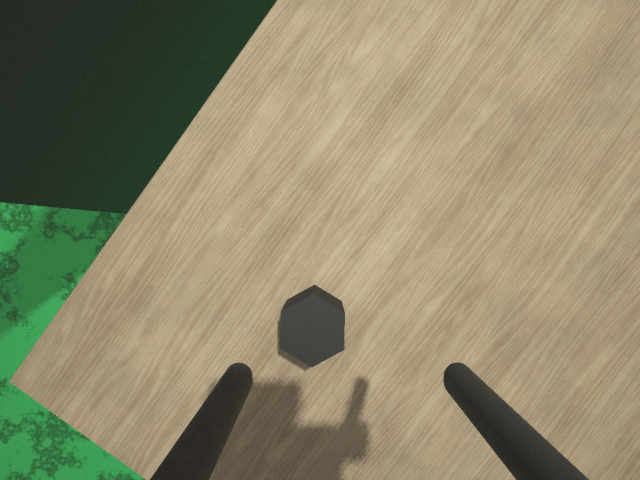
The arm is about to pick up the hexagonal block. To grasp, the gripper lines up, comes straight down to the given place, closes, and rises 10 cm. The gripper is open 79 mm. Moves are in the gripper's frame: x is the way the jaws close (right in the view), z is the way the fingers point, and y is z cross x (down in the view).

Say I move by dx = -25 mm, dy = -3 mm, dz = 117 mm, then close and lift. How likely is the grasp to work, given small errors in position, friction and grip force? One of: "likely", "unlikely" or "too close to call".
too close to call
